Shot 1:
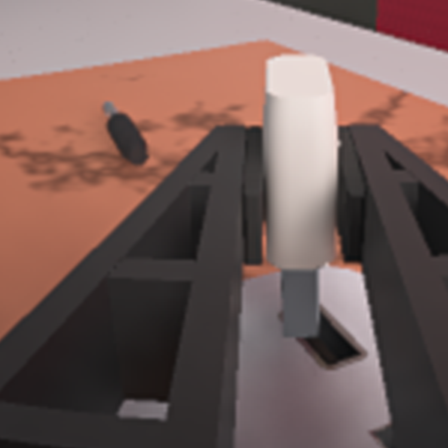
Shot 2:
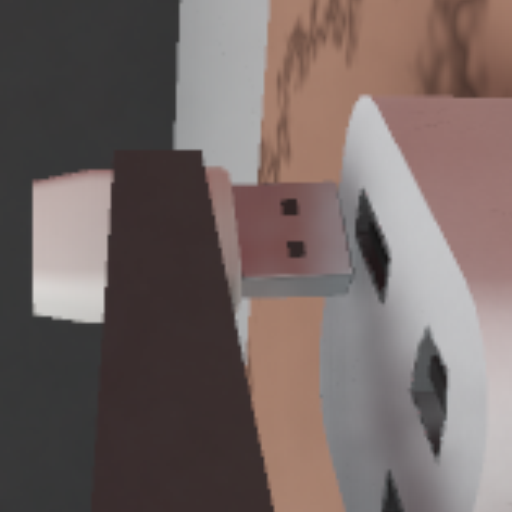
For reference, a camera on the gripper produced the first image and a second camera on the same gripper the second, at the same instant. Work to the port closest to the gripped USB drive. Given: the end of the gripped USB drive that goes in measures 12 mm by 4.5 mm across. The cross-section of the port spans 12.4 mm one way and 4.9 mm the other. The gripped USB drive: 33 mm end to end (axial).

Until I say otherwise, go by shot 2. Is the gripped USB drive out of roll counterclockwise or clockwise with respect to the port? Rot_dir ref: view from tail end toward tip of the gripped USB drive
Clockwise
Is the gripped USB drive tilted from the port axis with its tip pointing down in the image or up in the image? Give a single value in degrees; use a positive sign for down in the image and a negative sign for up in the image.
-2
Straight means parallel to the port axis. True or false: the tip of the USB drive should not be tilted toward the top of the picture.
True
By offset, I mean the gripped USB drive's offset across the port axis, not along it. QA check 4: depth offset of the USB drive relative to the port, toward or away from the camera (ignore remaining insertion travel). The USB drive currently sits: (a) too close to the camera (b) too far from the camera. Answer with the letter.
b
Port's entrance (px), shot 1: (321, 334)
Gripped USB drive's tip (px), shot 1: (298, 309)
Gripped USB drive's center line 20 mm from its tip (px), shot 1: (298, 178)
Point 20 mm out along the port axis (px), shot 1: (326, 203)
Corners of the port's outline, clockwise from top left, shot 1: (282, 314), (314, 305), (362, 354), (328, 366)
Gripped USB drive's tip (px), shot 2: (342, 237)
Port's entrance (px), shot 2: (372, 244)
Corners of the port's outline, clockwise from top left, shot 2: (362, 194), (389, 257), (382, 298), (357, 232)
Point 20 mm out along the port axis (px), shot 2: (183, 243)
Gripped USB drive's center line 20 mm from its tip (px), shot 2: (158, 243)
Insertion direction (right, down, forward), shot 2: [1.00, 0.01, 0.07]
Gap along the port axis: 2 mm
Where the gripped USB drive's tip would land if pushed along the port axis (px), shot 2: (363, 237)
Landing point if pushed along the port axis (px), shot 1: (298, 323)
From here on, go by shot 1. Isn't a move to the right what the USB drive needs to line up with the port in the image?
Yes
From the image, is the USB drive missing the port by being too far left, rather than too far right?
Yes
